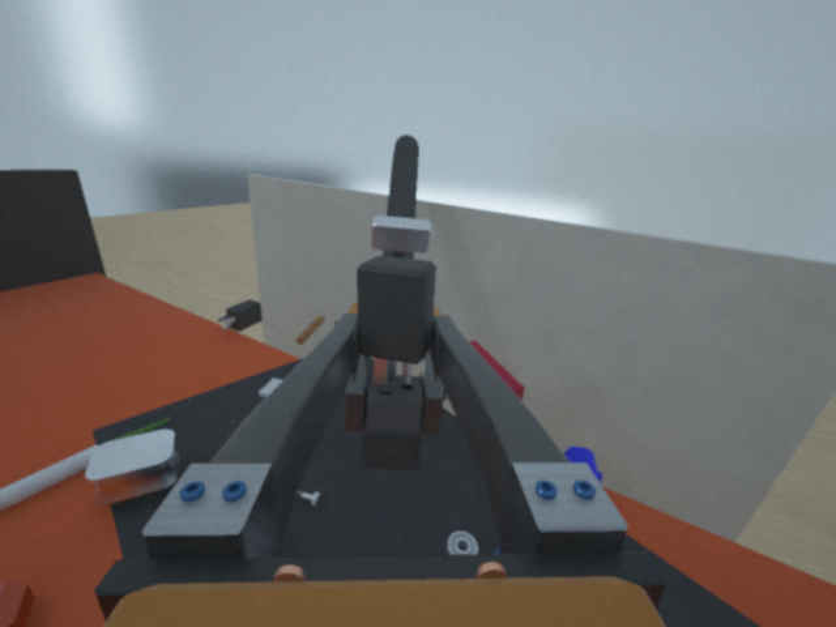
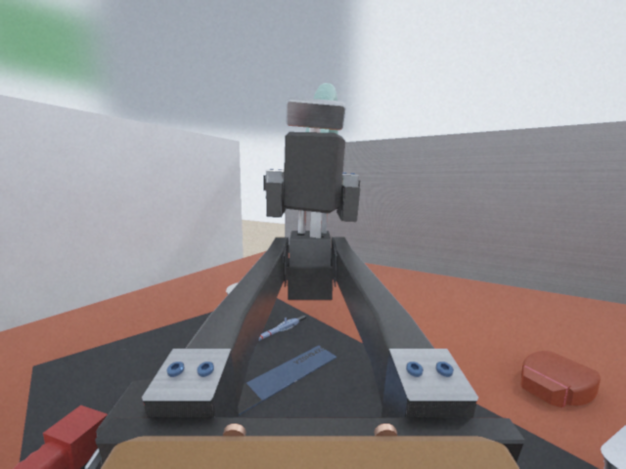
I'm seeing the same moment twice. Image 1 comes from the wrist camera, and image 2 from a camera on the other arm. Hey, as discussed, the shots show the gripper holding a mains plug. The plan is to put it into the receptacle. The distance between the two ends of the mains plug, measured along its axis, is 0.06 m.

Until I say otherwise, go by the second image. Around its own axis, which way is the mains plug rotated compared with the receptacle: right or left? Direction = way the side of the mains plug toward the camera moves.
left

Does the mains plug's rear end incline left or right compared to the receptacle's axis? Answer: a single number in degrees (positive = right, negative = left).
+3

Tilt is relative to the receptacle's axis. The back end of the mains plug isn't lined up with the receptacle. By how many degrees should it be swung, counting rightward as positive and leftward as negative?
-3°

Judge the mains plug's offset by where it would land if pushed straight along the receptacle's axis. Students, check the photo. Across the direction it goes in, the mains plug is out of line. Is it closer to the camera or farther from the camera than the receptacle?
Closer

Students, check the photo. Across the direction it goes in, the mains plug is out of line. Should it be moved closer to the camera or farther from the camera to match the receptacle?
Farther

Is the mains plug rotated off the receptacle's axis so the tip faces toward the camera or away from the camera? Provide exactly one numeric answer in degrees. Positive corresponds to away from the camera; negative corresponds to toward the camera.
0
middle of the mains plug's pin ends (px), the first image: x=395, y=380
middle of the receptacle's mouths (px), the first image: x=395, y=386
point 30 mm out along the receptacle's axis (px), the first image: x=400, y=330
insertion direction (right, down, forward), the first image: [-0.09, 0.94, 0.34]
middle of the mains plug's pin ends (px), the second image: x=310, y=234
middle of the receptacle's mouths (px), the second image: x=310, y=234
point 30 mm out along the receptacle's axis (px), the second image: x=310, y=187
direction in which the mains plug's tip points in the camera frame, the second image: [-0.06, 0.97, 0.25]
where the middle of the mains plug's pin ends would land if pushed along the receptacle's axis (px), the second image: x=310, y=235
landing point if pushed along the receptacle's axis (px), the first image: x=395, y=382

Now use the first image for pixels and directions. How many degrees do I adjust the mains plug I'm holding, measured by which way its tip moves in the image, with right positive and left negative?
-3°
